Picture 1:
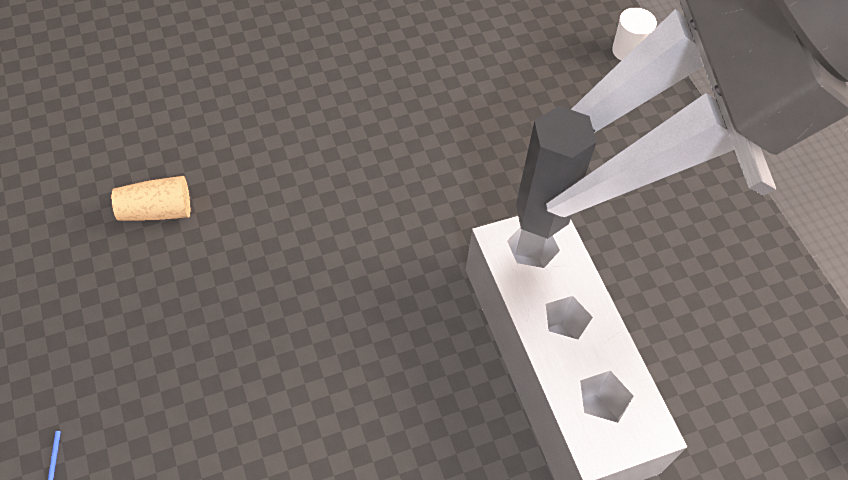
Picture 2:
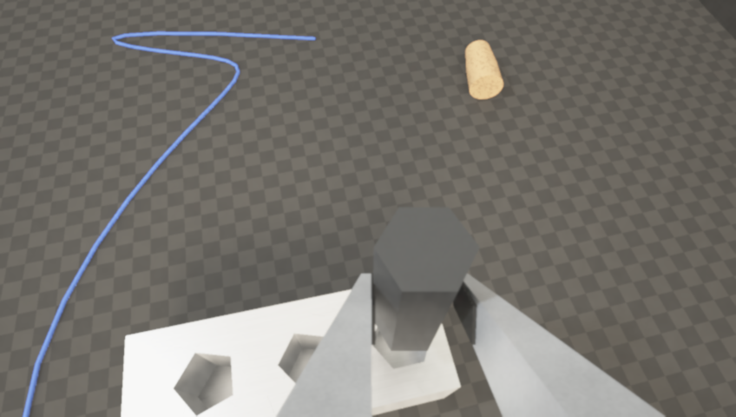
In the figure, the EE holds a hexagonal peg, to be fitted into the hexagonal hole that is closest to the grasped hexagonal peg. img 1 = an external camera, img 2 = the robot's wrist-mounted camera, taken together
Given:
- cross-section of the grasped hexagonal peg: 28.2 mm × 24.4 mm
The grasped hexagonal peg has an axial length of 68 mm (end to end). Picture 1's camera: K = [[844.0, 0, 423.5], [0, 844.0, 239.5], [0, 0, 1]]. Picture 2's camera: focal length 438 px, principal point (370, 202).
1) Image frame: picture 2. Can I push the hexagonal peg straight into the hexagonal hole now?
Not yet. Roll the hexagonal peg 12° counterclockwise, as seen from its rear end. Then push it straight in.
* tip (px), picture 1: (542, 214)
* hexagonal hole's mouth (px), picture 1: (533, 245)
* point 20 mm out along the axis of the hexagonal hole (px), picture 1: (539, 225)
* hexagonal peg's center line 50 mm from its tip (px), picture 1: (558, 156)
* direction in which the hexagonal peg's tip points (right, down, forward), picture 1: [-0.02, 0.50, 0.87]
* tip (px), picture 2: (407, 319)
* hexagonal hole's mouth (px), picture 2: (402, 337)
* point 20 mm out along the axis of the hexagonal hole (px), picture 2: (405, 326)
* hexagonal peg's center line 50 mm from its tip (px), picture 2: (420, 273)
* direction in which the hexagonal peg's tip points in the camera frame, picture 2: [0.00, 0.51, 0.86]
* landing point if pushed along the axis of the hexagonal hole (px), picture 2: (401, 337)
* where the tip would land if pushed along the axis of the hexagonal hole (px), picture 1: (533, 245)
